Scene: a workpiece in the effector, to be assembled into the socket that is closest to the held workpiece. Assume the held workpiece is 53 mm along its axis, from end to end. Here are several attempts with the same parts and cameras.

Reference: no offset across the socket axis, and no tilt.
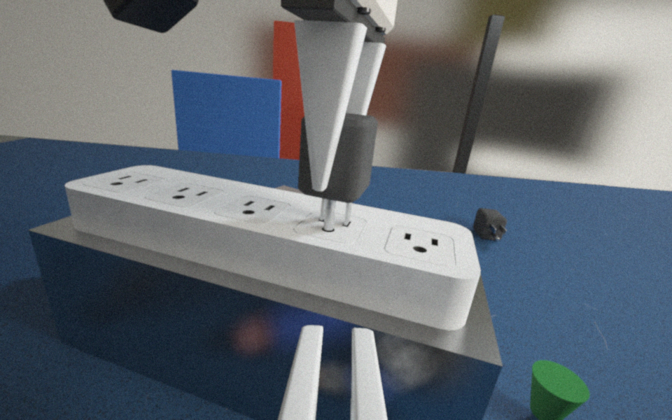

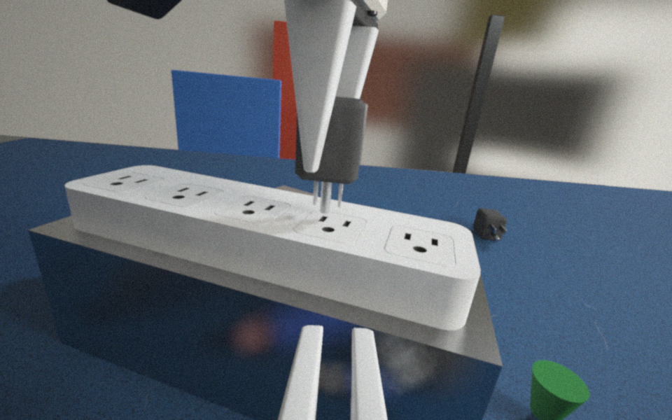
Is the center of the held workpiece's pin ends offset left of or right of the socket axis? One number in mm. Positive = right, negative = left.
-3.7

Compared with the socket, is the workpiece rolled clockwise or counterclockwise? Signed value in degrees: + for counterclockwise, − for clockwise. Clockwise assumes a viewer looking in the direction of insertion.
12
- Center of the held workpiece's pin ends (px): (326, 208)
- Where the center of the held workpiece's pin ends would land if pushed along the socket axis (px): (324, 220)
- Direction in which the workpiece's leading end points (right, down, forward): [-0.08, 0.92, 0.37]

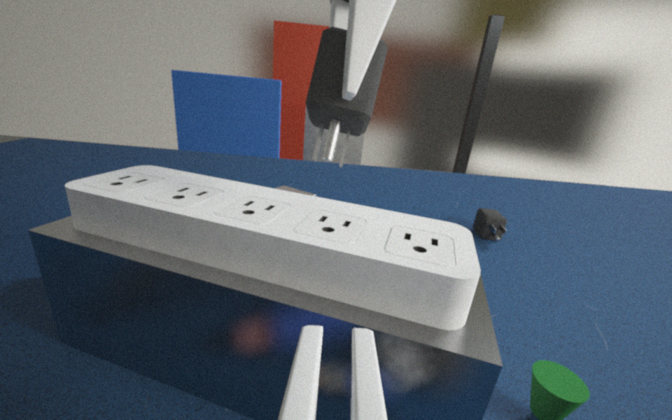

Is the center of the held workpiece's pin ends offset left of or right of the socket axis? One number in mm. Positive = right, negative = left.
-4.9

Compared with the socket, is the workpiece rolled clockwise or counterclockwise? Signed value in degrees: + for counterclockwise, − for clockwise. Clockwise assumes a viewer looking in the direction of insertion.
14
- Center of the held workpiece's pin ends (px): (327, 162)
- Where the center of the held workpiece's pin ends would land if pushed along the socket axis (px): (321, 226)
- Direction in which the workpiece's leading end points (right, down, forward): [-0.23, 0.97, -0.01]

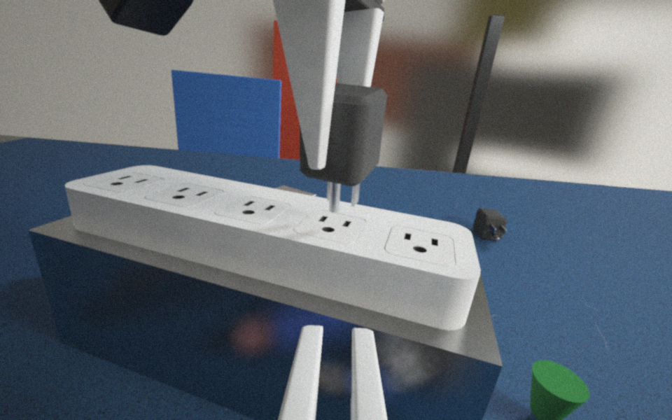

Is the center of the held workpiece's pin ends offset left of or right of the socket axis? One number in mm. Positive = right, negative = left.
2.3

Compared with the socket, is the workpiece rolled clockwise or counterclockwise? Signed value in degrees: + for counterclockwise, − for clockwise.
-5
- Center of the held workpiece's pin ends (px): (338, 205)
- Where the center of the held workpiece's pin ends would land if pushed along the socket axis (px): (336, 227)
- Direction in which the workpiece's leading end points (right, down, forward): [-0.05, 0.88, 0.48]

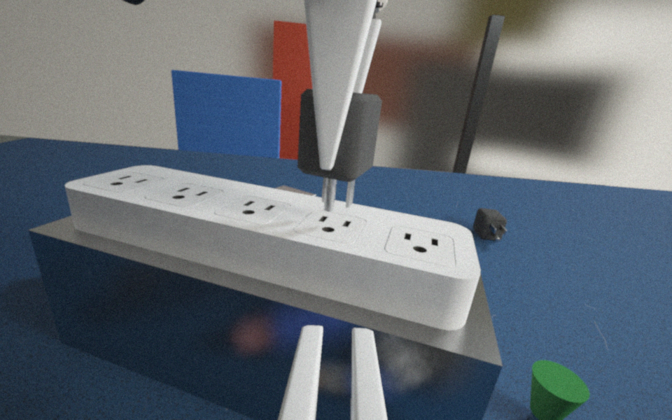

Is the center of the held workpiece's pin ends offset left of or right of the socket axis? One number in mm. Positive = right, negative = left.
-0.3

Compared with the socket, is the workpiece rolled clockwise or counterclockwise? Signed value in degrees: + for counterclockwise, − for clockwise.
-4
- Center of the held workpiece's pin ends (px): (333, 206)
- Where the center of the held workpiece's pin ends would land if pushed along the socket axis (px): (331, 224)
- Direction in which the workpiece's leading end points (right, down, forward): [-0.09, 0.93, 0.36]

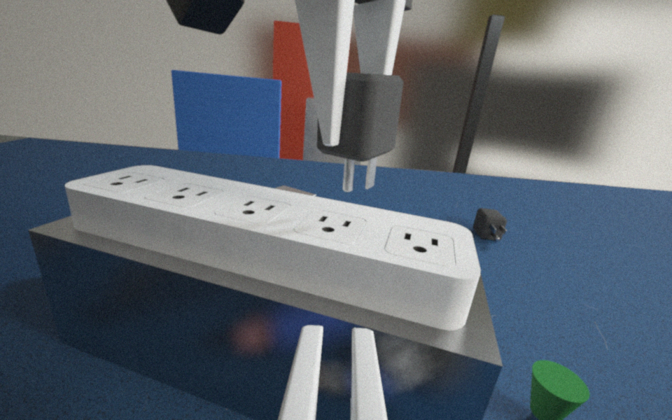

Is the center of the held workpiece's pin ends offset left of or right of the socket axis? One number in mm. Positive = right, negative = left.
8.8

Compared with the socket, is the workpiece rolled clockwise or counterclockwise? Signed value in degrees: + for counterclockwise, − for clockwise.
-17
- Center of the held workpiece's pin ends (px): (353, 187)
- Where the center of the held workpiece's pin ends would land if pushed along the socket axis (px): (349, 219)
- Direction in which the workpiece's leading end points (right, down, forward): [-0.05, 0.91, 0.40]

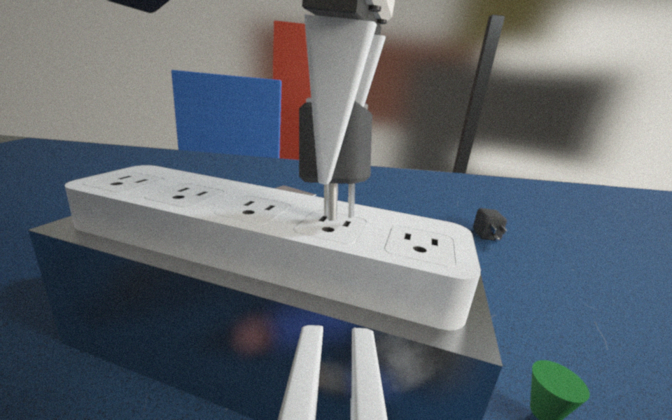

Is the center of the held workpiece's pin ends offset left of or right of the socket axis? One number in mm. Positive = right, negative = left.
1.6

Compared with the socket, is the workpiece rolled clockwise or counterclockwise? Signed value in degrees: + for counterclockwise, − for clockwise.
-2
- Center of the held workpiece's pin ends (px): (335, 218)
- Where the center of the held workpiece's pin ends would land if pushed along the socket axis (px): (335, 225)
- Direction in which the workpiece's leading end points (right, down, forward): [-0.01, 0.99, 0.15]
